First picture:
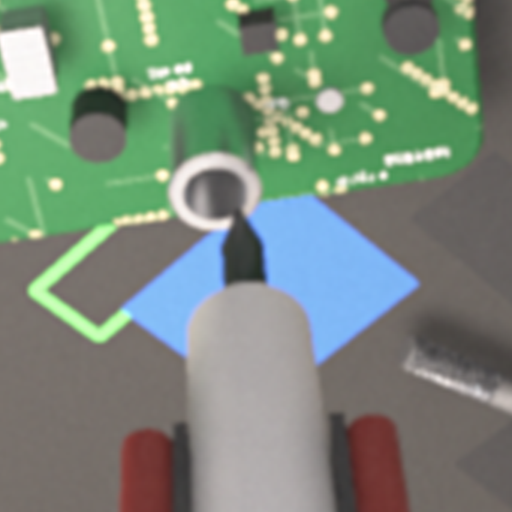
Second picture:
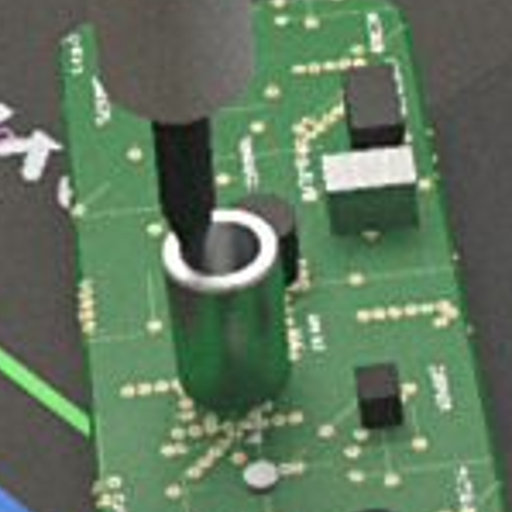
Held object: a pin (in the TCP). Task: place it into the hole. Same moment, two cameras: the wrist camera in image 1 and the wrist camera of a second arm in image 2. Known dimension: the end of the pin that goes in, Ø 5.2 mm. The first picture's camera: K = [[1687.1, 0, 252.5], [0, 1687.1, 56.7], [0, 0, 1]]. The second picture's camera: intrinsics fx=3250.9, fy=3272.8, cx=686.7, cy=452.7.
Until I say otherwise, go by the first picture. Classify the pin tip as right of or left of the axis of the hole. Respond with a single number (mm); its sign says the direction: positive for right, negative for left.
3
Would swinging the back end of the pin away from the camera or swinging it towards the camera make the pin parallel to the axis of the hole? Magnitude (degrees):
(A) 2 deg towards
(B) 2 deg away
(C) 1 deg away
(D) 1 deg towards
B
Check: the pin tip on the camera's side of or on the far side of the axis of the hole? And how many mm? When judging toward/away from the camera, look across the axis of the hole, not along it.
far side, 2 mm
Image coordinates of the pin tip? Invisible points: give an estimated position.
(239, 210)
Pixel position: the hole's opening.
(215, 194)
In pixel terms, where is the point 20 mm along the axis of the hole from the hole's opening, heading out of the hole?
(220, 299)
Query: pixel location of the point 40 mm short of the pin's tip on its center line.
(257, 435)
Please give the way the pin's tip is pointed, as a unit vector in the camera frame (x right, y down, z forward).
[-0.05, -0.48, 0.87]
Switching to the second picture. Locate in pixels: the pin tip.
(193, 267)
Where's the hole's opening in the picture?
(220, 247)
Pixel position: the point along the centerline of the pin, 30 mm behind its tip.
(170, 14)
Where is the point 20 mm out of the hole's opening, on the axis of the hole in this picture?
(200, 82)
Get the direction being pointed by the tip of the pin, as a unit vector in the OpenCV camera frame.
[-0.04, 0.68, 0.73]
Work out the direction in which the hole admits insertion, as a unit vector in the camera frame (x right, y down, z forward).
[-0.02, 0.69, 0.72]
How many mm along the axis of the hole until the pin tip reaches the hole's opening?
0 mm
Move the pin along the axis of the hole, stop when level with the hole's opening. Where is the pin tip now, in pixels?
(193, 269)
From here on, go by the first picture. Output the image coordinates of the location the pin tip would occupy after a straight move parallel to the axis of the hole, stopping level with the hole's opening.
(239, 209)
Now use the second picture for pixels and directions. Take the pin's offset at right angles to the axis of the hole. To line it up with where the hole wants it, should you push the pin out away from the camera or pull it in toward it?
Push out
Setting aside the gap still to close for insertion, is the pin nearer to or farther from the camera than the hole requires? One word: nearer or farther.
nearer
